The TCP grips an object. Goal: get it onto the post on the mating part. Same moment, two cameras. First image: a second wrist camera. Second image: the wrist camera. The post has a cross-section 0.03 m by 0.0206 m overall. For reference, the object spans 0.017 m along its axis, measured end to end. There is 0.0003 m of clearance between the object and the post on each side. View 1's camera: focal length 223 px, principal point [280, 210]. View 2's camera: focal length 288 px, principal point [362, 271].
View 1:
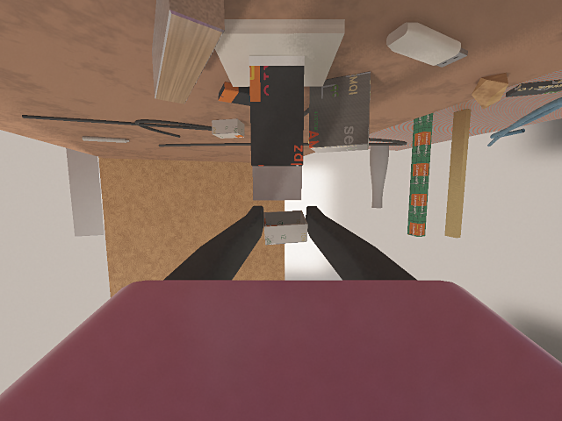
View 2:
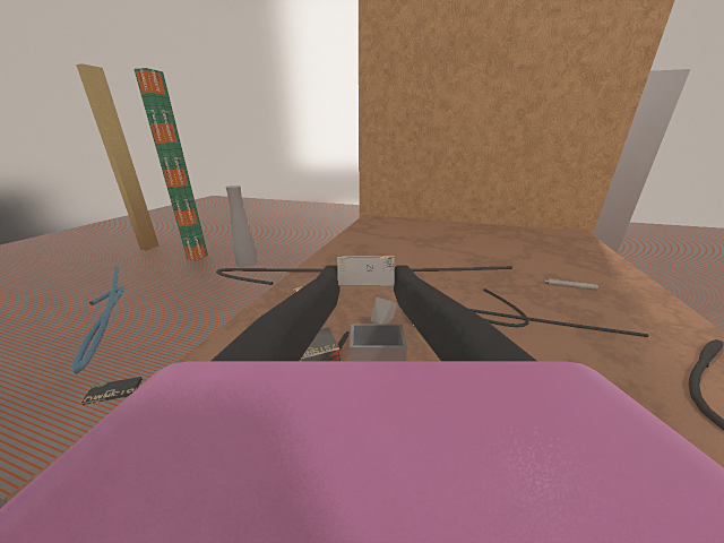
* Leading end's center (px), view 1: [284, 217]
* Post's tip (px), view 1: [277, 199]
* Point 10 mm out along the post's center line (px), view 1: [277, 214]
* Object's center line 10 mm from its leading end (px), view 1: [284, 228]
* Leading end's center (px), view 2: [367, 283]
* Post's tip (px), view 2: [377, 334]
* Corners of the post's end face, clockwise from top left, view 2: [350, 324], [402, 323], [407, 347], [349, 347]
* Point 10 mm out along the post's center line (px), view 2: [377, 319]
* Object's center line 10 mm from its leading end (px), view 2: [367, 267]
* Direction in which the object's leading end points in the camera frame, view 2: [0.01, 1.00, 0.07]
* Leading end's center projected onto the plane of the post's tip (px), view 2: [367, 305]
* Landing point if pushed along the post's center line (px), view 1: [284, 197]

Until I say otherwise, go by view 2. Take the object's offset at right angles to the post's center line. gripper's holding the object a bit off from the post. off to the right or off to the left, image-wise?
to the left

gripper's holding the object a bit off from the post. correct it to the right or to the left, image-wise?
to the right

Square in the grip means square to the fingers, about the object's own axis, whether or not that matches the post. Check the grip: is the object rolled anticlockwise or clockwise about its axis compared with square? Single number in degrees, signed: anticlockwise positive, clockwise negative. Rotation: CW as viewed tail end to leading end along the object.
-6

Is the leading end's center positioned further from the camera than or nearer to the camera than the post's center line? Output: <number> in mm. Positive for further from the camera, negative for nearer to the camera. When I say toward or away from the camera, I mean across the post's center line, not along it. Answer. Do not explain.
30.4

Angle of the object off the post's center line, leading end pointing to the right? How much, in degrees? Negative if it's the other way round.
1

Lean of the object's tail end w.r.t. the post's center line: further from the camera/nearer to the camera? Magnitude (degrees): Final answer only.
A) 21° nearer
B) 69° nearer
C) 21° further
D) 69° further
C

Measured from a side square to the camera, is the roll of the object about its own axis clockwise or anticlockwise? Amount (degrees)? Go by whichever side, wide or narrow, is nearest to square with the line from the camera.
5° clockwise
